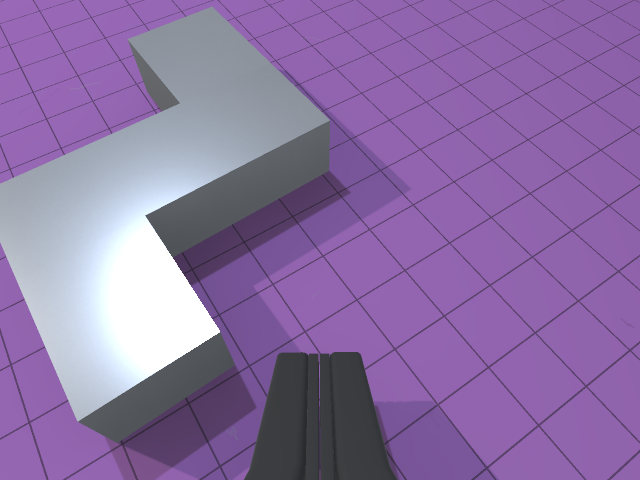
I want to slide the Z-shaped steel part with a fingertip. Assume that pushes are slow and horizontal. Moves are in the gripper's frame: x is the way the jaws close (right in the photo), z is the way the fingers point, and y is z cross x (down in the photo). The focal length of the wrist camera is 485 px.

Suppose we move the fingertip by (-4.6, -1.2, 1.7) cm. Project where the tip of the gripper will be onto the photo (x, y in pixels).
(123, 295)

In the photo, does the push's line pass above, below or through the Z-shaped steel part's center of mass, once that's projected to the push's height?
Below it

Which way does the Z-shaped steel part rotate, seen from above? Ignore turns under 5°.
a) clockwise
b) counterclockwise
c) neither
a

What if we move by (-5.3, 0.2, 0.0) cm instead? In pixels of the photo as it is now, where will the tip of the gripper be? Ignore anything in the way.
(68, 394)
